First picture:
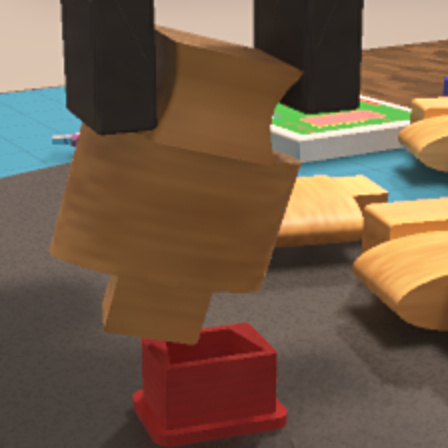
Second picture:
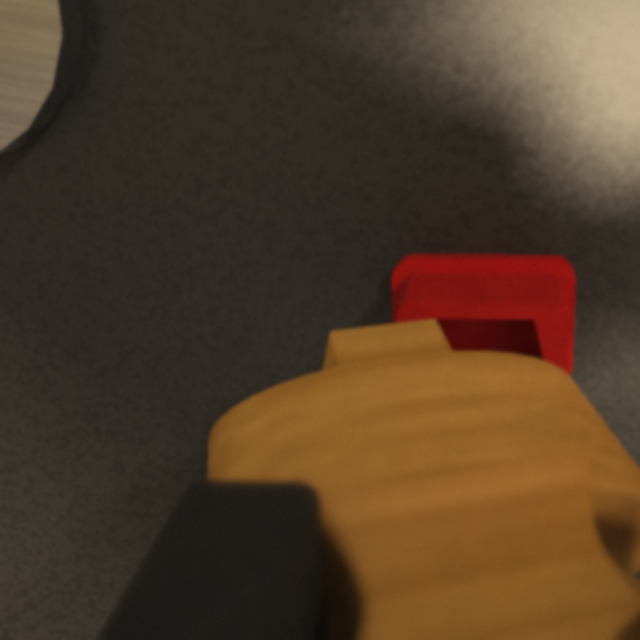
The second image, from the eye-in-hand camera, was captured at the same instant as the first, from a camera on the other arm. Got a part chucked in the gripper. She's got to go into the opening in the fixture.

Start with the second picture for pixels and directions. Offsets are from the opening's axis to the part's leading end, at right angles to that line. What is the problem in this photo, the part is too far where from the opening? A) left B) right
A

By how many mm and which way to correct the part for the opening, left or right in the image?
12 mm right

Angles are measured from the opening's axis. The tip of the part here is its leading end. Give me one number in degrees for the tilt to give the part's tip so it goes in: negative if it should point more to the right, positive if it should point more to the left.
-17°
